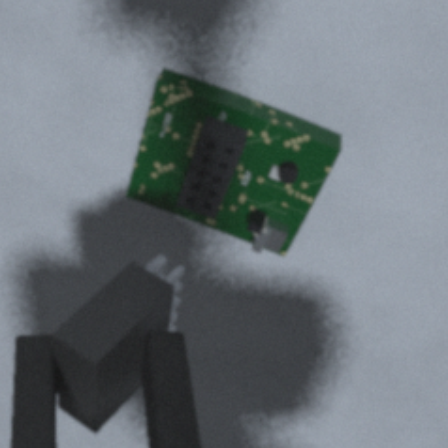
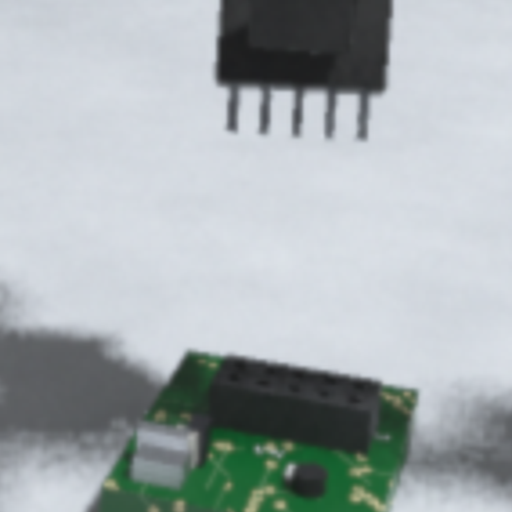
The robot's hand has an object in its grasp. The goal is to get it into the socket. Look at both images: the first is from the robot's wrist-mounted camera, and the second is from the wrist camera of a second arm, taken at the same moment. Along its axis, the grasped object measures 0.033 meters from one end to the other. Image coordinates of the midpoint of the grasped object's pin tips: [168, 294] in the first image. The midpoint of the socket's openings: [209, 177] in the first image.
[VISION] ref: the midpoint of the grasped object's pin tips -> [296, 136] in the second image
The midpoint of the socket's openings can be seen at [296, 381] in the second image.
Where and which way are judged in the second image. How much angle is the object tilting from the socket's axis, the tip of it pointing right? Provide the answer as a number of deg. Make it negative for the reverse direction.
1
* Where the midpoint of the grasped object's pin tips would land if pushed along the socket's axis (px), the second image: [274, 377]
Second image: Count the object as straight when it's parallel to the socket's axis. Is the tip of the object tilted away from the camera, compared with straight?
No
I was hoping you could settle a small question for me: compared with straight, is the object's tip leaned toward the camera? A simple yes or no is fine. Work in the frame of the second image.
Yes
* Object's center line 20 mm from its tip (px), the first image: [115, 347]
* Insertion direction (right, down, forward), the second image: [-0.01, 0.92, 0.39]
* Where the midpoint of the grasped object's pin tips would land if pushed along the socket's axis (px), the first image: [205, 187]
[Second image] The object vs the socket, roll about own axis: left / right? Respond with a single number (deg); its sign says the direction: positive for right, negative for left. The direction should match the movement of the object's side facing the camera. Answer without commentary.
10
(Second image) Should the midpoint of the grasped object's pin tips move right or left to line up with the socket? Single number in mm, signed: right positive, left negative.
3.7
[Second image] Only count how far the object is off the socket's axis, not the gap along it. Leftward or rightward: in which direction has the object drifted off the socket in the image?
Leftward
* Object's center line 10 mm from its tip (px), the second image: [300, 72]
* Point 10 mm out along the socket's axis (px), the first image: [201, 198]
